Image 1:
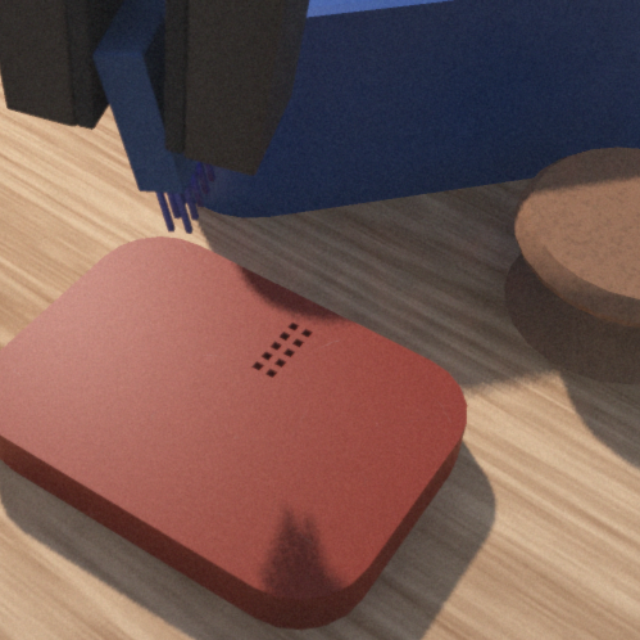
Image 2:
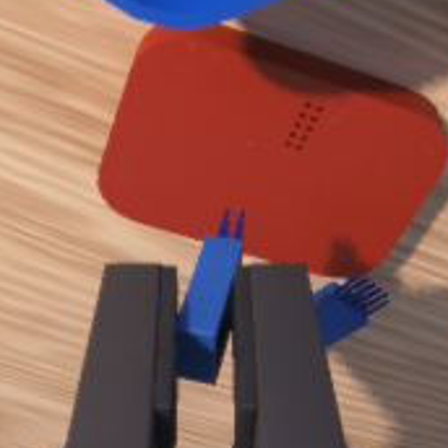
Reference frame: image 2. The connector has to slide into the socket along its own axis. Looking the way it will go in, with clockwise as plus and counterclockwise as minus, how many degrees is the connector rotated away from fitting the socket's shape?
-18.3°
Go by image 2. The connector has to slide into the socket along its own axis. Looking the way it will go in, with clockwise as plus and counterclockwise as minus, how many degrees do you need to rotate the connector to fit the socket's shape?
+18.3°
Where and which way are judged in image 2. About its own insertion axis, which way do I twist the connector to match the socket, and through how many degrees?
Clockwise, through 18.3 degrees.
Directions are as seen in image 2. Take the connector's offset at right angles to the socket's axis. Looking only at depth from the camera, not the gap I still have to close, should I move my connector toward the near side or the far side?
Toward the near side.
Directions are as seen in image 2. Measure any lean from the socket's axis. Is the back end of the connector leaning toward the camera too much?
No
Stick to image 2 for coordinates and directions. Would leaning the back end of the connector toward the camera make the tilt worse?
No
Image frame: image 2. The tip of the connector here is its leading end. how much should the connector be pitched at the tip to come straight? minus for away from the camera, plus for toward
-2.8°
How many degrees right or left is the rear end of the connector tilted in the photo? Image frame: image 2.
9.2° left.
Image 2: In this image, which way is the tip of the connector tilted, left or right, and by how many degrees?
Right, 9.2 degrees
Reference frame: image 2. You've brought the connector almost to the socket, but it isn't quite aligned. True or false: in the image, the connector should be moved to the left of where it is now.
False
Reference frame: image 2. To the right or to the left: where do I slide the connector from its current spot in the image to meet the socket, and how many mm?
To the right, 12.4 mm
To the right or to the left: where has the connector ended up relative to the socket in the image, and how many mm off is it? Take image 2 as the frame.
To the left, 12.4 mm
